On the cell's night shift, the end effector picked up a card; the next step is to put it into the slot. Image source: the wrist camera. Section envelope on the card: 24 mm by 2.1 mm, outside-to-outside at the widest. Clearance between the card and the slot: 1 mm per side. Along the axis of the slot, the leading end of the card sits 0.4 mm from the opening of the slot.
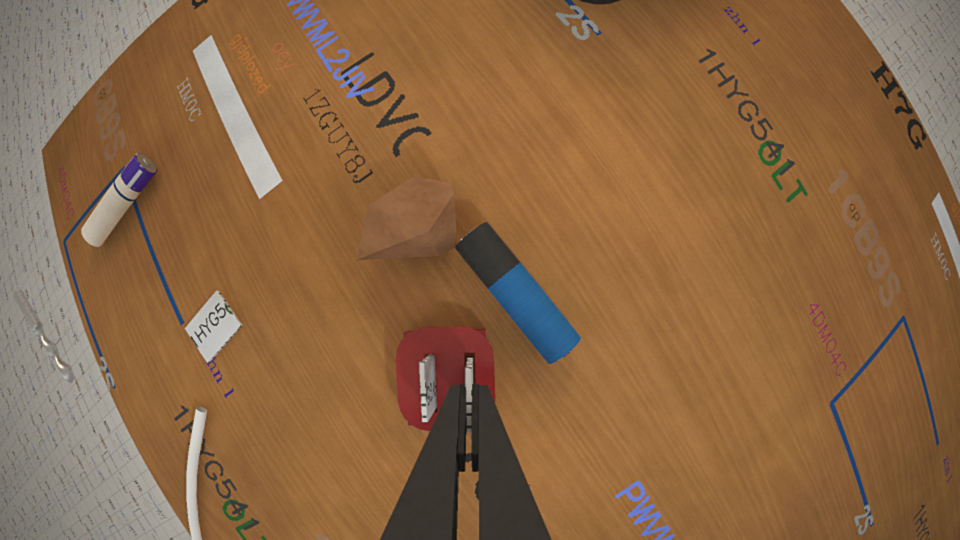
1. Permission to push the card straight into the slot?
No. Tilt the card's rear end 3 degrees to the left, pivoting on its leading end. Move the card 0.9 mm toward the top of the picture. Then push it straight in.
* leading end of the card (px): (470, 385)
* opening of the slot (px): (470, 383)
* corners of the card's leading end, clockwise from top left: (467, 357), (472, 357), (473, 412), (468, 412)
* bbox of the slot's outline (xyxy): [464, 353, 476, 412]
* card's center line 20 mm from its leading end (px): (469, 394)
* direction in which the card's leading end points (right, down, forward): [0.00, 0.08, 1.00]
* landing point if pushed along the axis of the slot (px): (470, 385)
